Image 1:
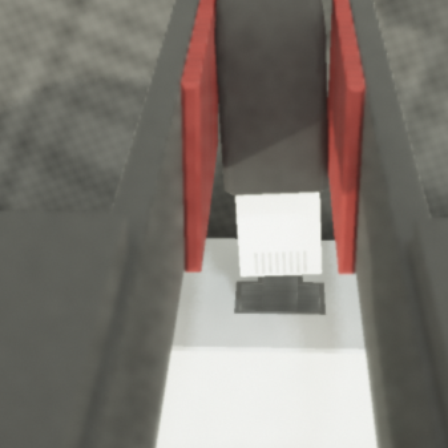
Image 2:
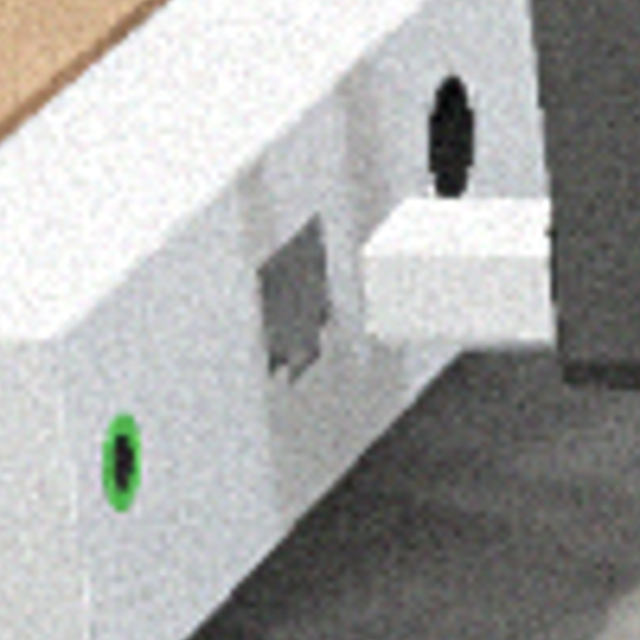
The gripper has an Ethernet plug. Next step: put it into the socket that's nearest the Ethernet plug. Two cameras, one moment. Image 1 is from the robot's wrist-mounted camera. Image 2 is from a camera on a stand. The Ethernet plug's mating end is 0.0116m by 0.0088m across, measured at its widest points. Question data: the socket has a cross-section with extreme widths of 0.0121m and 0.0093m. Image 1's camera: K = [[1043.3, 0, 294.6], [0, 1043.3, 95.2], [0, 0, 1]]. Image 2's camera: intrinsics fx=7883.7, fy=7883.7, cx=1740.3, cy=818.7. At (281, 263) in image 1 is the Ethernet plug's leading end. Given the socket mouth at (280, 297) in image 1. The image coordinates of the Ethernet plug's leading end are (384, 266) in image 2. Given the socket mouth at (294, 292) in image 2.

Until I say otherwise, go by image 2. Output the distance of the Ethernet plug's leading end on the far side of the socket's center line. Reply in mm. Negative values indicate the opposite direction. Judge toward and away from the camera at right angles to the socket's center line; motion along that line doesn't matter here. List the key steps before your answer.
Image 2: tip at (384, 266), socket at (294, 292)
Image 1: tip at (281, 263), socket at (280, 297)
Let g be the gap along the axis, d the offset away from image 2's camera, and s the offset downward in image 2
s ≈ -2.3 mm
In image 2 it looks 6.7 mm out along the axis: 0.93 g + 0.37 d = 6.7
In image 1 it looks 0.0 mm across the axis (right is positive): -0.94 d + 0.35 s = 0.0
Solving: g = 7.5 mm, d = -0.9 mm
So: -0.9
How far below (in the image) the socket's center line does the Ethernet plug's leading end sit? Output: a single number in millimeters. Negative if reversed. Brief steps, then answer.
Tip at (384, 266), socket at (294, 292)
Gap along the axis ≈ 7.6 mm
Pushed straight in, it lands at (291, 263)
Its miss has a component of 29.5 px up in the image
Scale that way ≈ 13.07 px/mm
Offset = 29.5 / 13.07 = 2.3 mm
So: -2.3
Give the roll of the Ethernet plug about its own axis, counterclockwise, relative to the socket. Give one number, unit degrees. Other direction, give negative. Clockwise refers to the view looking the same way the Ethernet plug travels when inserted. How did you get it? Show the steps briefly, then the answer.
Across its tip, its midline runs from (379, 211) to (390, 320)
Matched to the socket, that would run from (379, 211) to (390, 320)
So it's rolled about 0°
So: 0
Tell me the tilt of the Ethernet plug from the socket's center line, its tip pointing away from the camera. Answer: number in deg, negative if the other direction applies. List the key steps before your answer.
Tip at (384, 266)
10 mm back along its center line: (511, 269)
If it were straight, that would be at (509, 270)
The difference has a component of 2.7 px away from the camera
At about 4.53 px/mm, that's 2.7 / 4.53 = 0.6 mm
Its tail end leans asin(0.6 / 10) = 3° that way, so its tip points toward the camera
So: -3
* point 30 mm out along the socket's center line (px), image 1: (284, 117)
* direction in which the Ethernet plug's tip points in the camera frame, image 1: [0.03, 0.92, 0.38]
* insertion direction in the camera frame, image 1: [-0.02, 0.92, 0.39]
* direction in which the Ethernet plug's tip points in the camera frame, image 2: [-0.99, -0.03, 0.13]
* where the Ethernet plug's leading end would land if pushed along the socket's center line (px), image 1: (280, 306)
